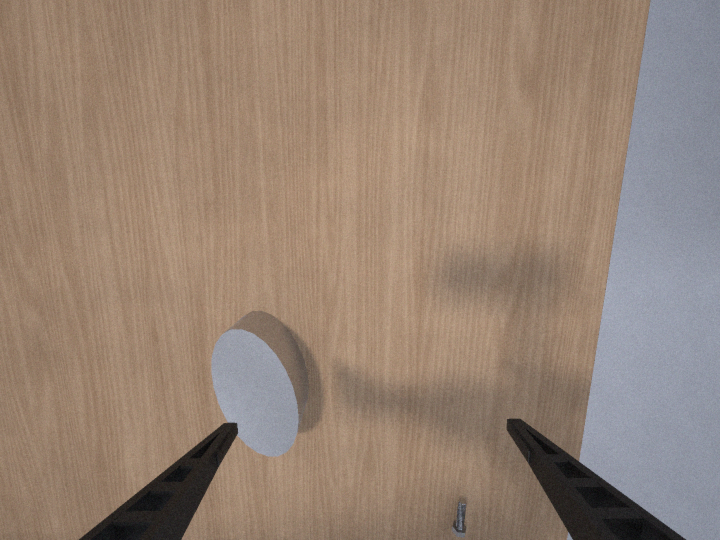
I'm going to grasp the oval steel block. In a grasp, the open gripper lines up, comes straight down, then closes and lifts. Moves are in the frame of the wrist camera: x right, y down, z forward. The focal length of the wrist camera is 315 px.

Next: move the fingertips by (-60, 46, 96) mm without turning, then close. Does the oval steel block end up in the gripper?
No.

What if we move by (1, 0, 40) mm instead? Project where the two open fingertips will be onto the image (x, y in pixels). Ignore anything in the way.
(269, 388) and (471, 385)

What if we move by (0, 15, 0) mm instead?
(237, 466) and (506, 463)

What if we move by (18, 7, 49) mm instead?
(307, 394) and (498, 391)

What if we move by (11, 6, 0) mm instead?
(266, 443) and (535, 439)
